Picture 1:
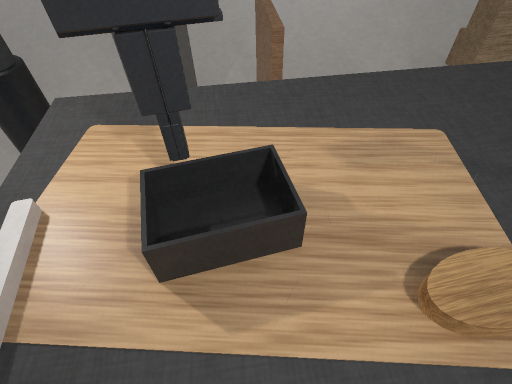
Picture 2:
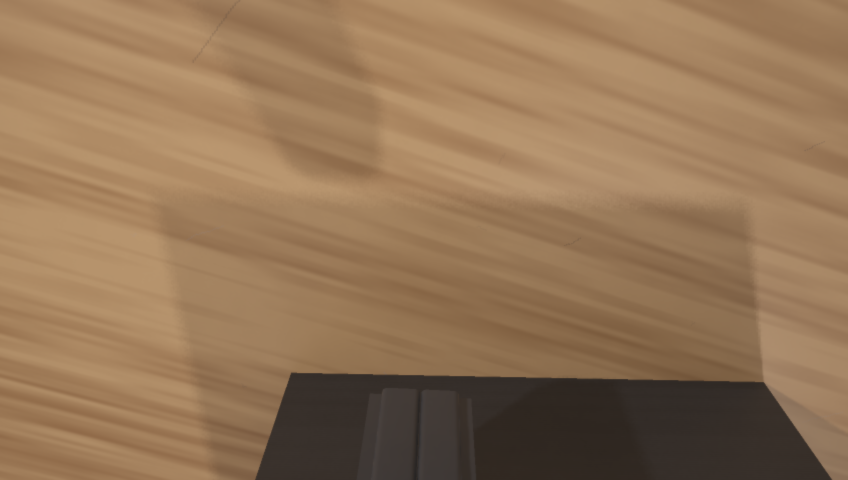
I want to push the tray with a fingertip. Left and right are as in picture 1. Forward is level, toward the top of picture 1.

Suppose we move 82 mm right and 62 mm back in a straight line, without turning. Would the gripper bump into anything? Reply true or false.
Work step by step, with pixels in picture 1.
Path of the gripper's tip: [179, 154] to [263, 200]
Height above the table: 41 mm to 41 mm
After 16 mm, a finger hits the tray at [197, 159].
Answer: true
